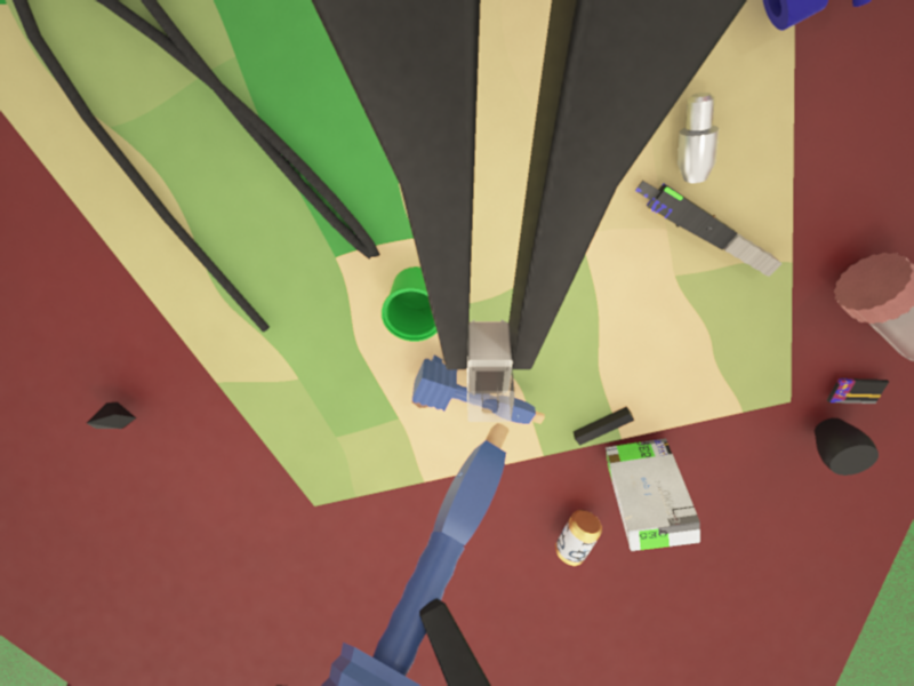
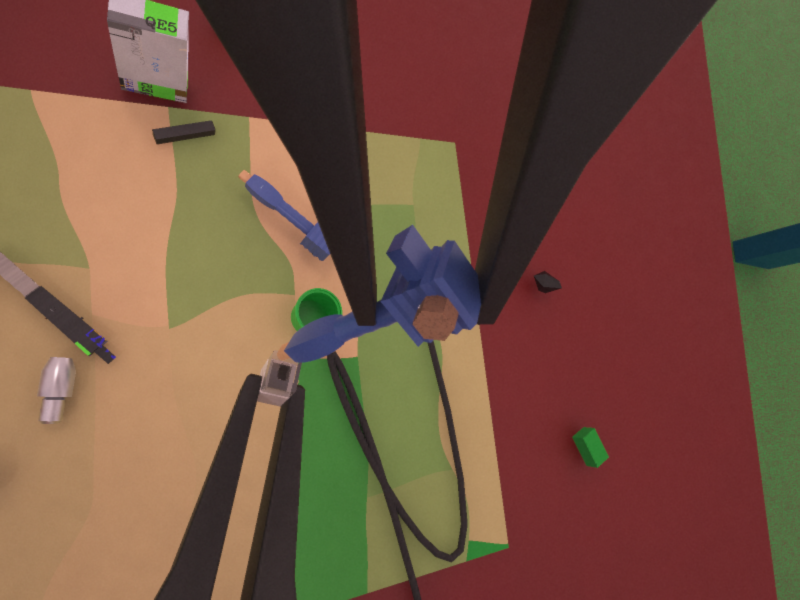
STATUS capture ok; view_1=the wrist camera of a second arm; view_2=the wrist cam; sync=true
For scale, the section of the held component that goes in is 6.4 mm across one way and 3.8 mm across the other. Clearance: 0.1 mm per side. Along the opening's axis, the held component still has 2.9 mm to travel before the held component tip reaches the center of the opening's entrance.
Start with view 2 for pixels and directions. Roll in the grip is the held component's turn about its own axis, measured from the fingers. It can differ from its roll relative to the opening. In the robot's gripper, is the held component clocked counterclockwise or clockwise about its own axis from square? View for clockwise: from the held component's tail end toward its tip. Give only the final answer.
clockwise

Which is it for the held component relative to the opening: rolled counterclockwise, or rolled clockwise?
clockwise

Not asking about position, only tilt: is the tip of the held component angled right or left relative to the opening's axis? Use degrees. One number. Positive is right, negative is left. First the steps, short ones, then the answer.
Tip at [282, 352]
50 mm back along its center line: [390, 310]
If it were straight, that would be at [325, 293]
The difference has a component of 72.9 px right
At about 3.37 px/mm, that's 72.9 / 3.37 = 21.6 mm
Its tail end leans asin(21.6 / 50) = 26° that way, so its tip points left
=> -26

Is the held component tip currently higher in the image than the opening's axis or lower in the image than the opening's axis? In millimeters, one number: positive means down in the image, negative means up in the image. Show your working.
Tip at [282, 352], opening at [284, 371]
Gap along the axis ≈ 2.9 mm
Pushed straight in, it lands at [281, 355]
Its miss has a component of 15.4 px up in the image
Scale that way ≈ 2.68 px/mm
Offset = 15.4 / 2.68 = 5.7 mm
=> -5.7
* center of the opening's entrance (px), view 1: [490, 407]
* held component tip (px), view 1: [500, 429]
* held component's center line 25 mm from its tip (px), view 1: [457, 520]
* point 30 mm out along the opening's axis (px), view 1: [496, 527]
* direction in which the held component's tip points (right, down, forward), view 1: [0.43, -0.74, 0.52]
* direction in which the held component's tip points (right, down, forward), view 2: [-0.78, 0.31, 0.54]
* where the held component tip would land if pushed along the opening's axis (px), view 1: [499, 419]
